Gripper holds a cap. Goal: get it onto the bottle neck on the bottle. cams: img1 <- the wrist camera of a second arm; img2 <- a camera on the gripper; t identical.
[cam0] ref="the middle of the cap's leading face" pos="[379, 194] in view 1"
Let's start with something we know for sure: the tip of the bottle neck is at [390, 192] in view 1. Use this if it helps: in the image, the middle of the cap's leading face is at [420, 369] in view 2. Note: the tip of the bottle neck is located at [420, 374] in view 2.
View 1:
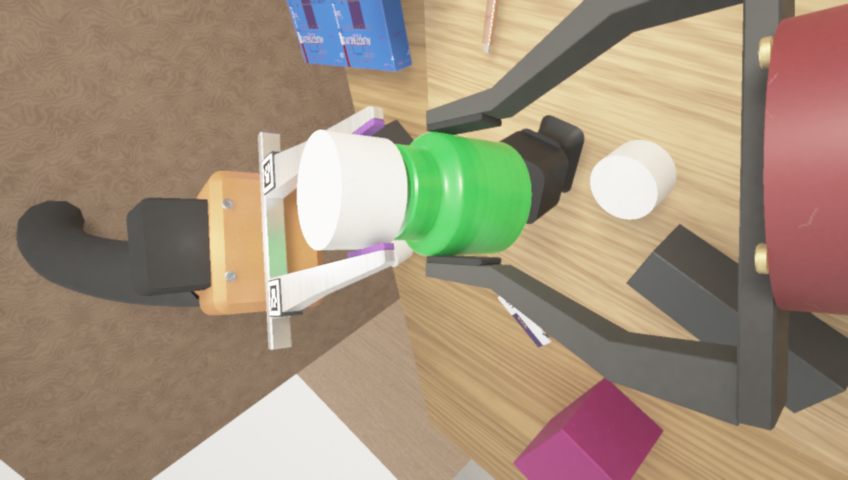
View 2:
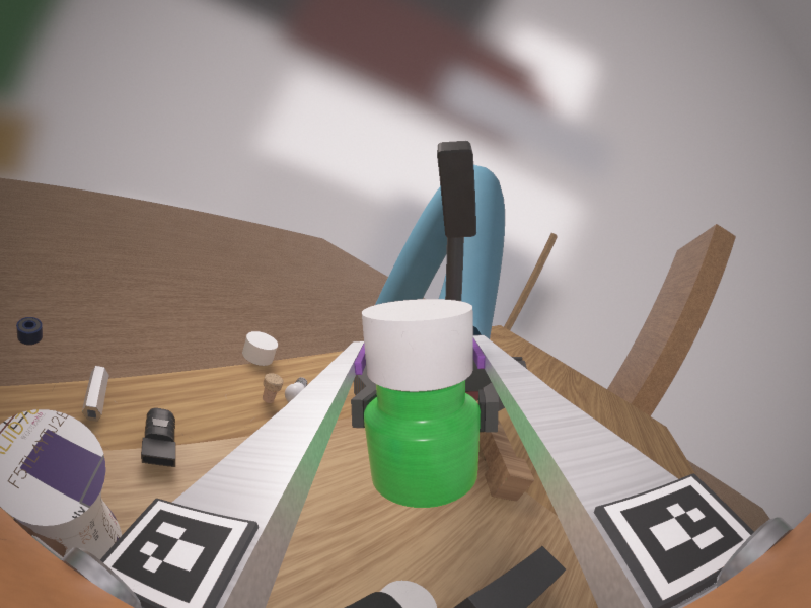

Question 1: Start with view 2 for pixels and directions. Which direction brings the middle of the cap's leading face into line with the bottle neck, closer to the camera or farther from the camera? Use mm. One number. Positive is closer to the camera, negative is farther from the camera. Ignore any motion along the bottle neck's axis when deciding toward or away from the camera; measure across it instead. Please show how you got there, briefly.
View 2: leading end at [420, 369], bottle neck at [420, 374]
View 1: leading end at [379, 194], bottle neck at [390, 192]
Let g be the gap along the axis, d the offset away from view 2's camera, and s the offset to the right in view 2
s ≈ 0.0 mm
In view 2 it looks 1.6 mm out along the axis: 0.93 g + 0.37 d = 1.6
In view 1 it looks 3.5 mm out along the axis: 0.87 g - 0.48 d - 0.13 s = 3.5
Solving: g = 2.7 mm, d = -2.4 mm
=> -2.4

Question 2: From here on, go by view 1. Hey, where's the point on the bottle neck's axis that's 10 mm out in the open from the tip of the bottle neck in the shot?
[361, 191]

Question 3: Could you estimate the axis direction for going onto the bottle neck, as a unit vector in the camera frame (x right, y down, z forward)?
[0.83, -0.01, 0.56]

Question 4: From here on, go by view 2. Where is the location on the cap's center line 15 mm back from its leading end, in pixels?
[417, 325]

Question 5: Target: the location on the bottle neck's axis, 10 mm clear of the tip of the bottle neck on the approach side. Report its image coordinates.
[418, 346]

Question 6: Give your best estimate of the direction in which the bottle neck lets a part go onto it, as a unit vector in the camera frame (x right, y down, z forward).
[0.06, 0.98, 0.17]

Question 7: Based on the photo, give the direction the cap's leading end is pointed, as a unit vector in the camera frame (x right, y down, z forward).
[0.06, 0.98, 0.17]

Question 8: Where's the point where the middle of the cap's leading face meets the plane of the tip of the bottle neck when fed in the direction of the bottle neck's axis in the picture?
[420, 377]

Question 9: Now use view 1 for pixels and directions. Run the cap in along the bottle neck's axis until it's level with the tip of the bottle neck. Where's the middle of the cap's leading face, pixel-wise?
[386, 194]

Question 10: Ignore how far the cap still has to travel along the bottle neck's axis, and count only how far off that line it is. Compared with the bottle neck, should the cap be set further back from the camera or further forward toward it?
Further forward
